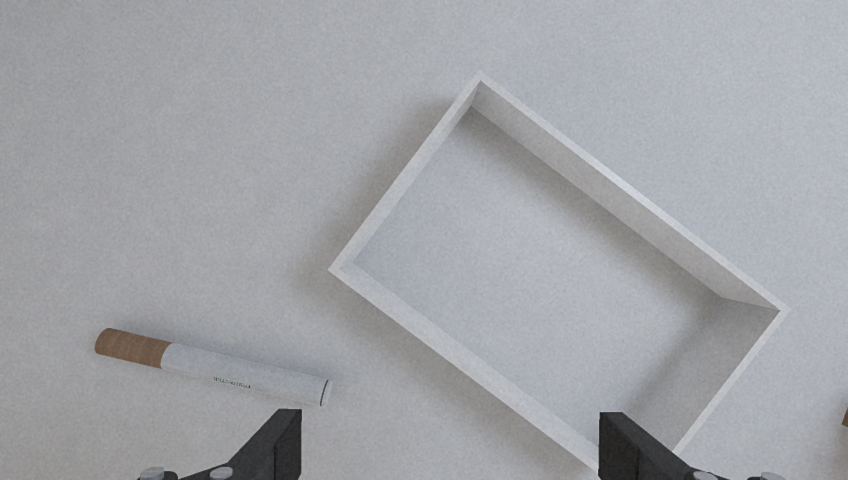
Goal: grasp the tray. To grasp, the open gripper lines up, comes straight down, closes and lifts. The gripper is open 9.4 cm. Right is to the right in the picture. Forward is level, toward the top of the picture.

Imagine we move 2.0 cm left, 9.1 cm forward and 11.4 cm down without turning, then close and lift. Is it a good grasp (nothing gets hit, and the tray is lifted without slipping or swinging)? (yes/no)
yes

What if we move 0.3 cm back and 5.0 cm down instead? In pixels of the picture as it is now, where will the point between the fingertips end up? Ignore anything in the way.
(442, 394)

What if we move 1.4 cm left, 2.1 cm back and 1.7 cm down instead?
(408, 479)

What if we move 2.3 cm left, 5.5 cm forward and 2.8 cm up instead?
(365, 277)

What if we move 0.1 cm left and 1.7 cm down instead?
(443, 420)

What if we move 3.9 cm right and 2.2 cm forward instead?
(572, 373)

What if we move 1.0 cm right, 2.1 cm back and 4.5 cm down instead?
(468, 441)
